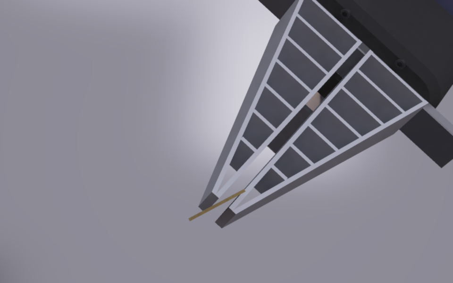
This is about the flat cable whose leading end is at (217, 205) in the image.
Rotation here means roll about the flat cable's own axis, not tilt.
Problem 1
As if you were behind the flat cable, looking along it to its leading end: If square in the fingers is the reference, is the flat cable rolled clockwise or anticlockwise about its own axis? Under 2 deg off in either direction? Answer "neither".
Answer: Anticlockwise
